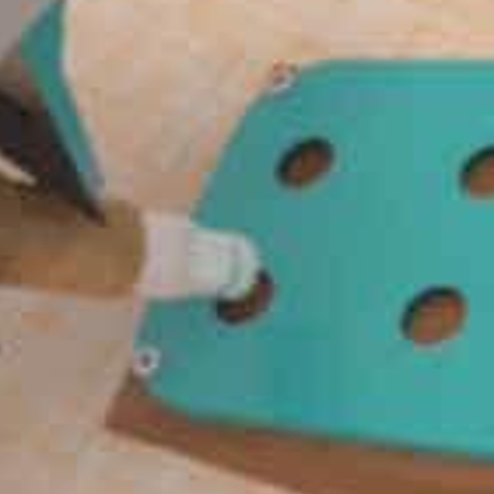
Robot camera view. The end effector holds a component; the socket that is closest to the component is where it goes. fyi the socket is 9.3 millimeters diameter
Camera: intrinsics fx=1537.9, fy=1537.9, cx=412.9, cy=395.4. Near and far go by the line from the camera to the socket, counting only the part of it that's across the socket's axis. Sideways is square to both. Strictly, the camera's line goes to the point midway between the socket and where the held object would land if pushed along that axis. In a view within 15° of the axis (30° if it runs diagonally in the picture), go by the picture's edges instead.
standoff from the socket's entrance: 8.5 mm
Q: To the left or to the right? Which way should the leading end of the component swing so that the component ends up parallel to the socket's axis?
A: left
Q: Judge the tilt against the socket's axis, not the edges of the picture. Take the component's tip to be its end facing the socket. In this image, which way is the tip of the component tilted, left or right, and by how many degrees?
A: Right, 30 degrees
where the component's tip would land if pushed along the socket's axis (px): (266, 302)
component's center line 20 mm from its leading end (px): (112, 248)
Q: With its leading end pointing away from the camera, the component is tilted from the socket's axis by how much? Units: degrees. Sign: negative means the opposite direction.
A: 6
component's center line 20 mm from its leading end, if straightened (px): (158, 174)
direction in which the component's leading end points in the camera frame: [0.67, 0.05, 0.74]
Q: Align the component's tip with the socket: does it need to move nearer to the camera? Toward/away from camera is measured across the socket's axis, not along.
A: no
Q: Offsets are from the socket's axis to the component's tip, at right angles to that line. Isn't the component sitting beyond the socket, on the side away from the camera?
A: No
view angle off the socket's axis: 46 degrees
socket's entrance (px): (244, 296)
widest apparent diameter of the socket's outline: 68 px
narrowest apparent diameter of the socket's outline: 47 px
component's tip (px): (236, 267)
